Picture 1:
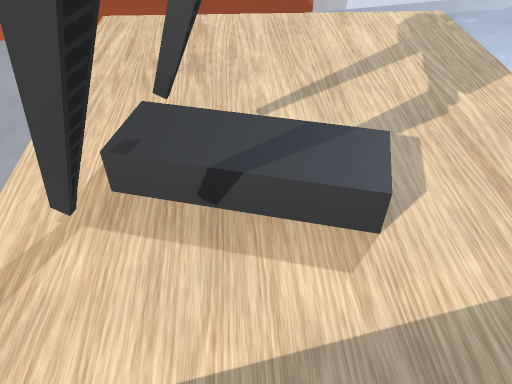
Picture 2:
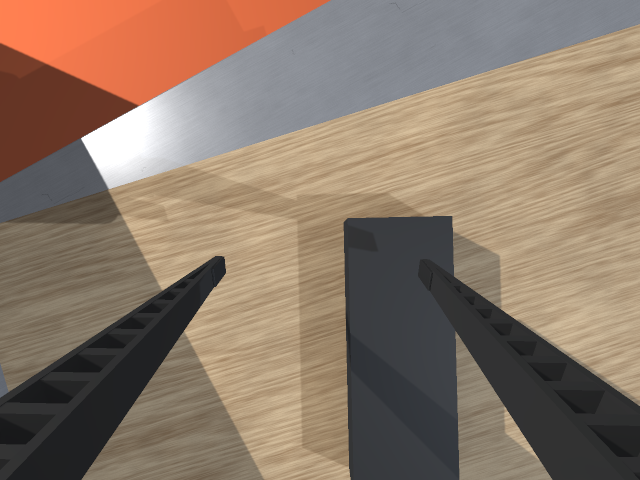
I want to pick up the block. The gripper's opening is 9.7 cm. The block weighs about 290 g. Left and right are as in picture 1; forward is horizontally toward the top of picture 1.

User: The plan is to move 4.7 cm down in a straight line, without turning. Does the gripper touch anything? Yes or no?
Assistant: Yes
